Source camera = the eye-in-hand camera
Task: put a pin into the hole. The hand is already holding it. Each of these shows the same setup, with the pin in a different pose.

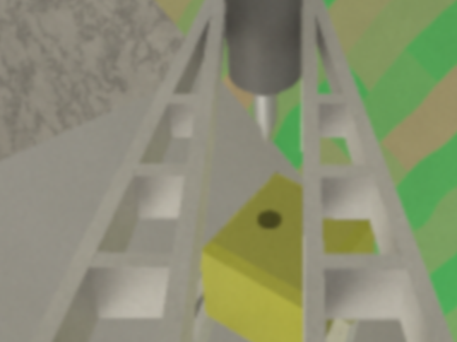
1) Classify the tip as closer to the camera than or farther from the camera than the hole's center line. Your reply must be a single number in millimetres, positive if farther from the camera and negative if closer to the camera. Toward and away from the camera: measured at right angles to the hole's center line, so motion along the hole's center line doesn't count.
-3.4
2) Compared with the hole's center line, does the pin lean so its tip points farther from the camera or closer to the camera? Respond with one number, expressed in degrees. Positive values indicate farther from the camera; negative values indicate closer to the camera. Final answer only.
0.0
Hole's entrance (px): (269, 219)
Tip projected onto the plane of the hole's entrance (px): (269, 232)
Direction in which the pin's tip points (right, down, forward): [0.01, 0.82, 0.57]
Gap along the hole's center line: 24.2 mm

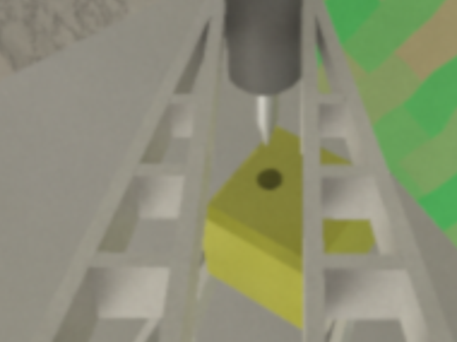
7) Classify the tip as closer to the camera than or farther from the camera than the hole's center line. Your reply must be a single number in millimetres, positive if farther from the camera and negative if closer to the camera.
-1.2
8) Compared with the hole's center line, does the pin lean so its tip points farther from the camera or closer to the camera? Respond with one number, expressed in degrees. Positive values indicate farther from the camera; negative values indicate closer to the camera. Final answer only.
-8.4
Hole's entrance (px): (269, 179)
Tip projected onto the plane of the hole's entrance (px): (270, 184)
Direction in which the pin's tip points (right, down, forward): [0.01, 0.84, 0.55]
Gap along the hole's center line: 11.7 mm

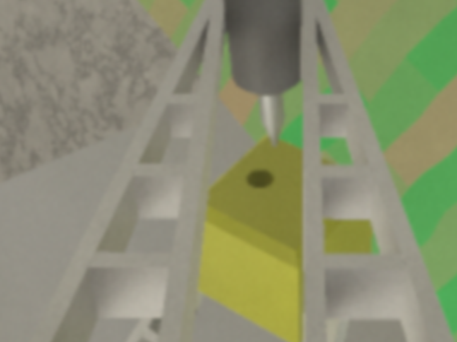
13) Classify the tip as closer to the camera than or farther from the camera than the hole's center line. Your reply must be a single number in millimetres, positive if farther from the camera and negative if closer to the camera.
0.2
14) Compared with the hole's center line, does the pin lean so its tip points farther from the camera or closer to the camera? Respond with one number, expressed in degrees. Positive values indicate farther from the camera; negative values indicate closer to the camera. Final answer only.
-0.1
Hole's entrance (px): (260, 178)
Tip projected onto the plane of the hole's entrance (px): (275, 177)
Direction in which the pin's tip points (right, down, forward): [0.06, 0.85, 0.53]
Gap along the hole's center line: 7.6 mm
